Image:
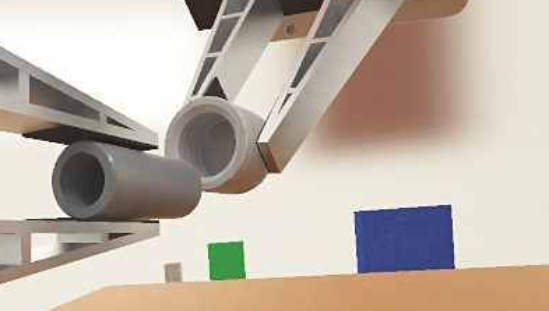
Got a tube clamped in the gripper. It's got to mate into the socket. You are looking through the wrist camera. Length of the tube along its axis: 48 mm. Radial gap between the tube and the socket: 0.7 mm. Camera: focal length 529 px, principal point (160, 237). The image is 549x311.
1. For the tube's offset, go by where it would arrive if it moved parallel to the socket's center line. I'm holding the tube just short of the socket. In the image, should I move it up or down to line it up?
up
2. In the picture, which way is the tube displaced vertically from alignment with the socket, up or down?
Down
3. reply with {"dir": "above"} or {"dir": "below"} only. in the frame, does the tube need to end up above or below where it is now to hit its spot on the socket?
{"dir": "above"}
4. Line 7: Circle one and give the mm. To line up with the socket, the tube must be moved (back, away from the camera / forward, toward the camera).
Forward, toward the camera, 6.3 mm
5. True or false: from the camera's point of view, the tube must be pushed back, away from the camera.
False
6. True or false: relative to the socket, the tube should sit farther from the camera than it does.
False
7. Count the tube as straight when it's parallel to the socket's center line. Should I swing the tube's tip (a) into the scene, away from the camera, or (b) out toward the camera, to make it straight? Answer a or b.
b
